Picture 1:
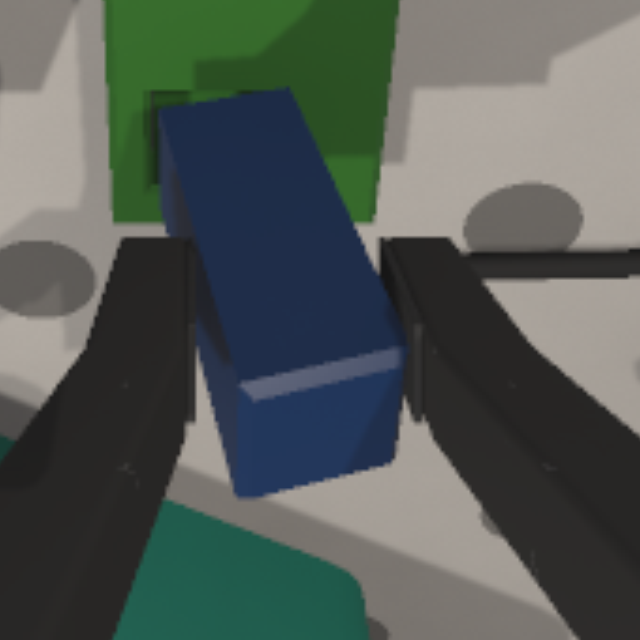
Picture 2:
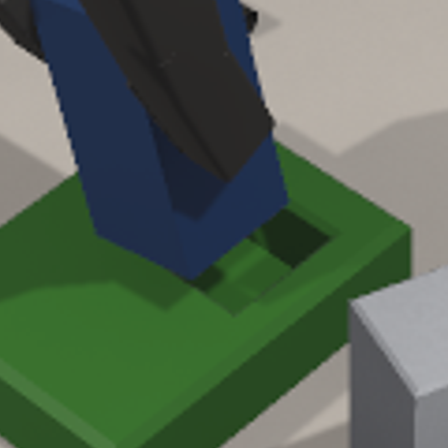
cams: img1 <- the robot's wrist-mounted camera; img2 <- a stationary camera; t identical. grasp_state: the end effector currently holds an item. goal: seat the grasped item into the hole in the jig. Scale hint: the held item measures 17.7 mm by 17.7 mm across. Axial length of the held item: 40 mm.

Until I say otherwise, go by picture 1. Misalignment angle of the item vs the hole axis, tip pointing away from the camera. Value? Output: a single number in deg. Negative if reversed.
1

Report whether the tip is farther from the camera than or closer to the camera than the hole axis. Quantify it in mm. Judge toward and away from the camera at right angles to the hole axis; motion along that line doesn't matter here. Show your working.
Picture 1: tip at (221, 142), hole at (214, 143)
Picture 2: tip at (194, 226), hole at (233, 236)
Let g be the gap along the axis, d the offset away from picture 1's camera, and s the offset to the right in picture 1
s ≈ 1.1 mm
In picture 1 it looks -0.1 mm out along the axis: 0.71 g + 0.7 d = -0.1
In picture 2 it looks -4.8 mm across the axis (right is positive): 0.68 d - 0.73 s = -4.8
Solving: g = 5.7 mm, d = -5.9 mm
=> 5.9 mm closer

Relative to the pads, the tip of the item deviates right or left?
left

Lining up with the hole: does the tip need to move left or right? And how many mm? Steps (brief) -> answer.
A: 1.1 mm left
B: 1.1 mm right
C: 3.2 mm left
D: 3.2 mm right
Tip at (221, 142), hole at (214, 143)
Gap along the axis ≈ 5.7 mm
Pushed straight in, it lands at (220, 111)
Its miss has a component of 7.6 px right
Scale that way ≈ 7.04 px/mm
Offset = 7.6 / 7.04 = 1.1 mm
=> A

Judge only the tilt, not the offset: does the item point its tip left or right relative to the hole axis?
left

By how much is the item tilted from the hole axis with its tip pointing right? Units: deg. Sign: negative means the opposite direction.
-13
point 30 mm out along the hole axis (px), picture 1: (220, 339)
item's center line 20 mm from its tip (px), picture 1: (265, 265)
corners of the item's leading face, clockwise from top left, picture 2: (111, 240), (195, 175), (278, 212), (193, 279)
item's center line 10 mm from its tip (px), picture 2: (177, 163)
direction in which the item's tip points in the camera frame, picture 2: [0.19, 0.84, 0.50]
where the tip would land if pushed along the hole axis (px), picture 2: (196, 257)

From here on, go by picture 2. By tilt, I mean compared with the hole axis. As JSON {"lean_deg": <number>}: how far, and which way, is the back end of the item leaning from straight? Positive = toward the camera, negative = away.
{"lean_deg": -9}

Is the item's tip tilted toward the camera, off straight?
Yes.
